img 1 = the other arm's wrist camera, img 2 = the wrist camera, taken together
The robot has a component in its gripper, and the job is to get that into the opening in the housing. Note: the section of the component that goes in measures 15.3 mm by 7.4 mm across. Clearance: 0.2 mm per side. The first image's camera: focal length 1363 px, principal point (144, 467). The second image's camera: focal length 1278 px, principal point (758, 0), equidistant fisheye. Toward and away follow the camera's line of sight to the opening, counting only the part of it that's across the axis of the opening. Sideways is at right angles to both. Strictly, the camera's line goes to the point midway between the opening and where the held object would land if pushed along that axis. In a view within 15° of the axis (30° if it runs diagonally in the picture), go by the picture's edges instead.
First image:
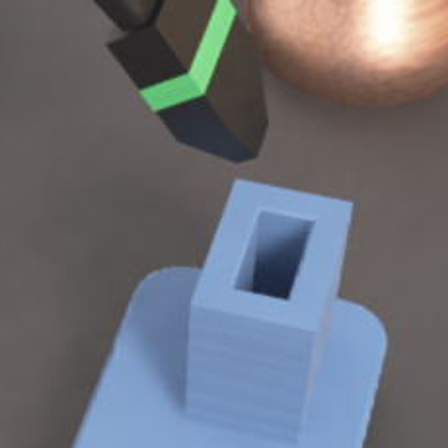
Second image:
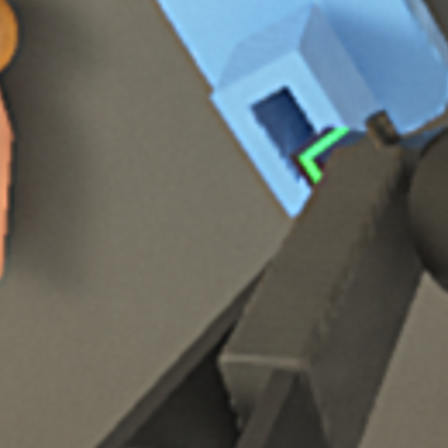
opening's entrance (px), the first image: (274, 251)
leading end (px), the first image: (253, 143)
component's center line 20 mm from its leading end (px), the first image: (169, 24)
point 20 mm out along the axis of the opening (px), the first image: (286, 140)
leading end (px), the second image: (312, 176)
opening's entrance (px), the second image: (293, 135)
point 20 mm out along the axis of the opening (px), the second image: (277, 188)
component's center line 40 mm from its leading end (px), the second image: (427, 204)
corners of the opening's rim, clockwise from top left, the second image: (249, 107), (287, 86), (336, 162), (298, 182)
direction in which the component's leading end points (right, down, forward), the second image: [-0.66, 0.03, 0.75]
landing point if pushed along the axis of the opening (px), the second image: (323, 133)
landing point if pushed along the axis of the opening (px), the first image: (245, 233)

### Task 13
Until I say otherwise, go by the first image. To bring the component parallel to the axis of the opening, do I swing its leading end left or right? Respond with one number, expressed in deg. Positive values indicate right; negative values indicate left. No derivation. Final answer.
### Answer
-34

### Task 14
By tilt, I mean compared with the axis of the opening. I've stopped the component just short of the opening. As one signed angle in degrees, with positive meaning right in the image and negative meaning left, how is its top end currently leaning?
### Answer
-34°

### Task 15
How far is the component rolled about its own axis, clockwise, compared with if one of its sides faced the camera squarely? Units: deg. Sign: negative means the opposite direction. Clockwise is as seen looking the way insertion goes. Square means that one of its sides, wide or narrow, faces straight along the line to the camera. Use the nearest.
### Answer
35

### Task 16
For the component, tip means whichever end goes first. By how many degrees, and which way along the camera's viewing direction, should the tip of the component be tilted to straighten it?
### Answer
4° away from the camera

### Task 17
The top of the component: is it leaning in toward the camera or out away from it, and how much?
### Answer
Out away from the camera, 4 degrees

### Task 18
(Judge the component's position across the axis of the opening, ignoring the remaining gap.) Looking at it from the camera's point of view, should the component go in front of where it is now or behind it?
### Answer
front

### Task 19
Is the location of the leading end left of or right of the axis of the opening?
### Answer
left

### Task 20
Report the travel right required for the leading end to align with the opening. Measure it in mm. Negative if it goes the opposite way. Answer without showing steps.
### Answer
4
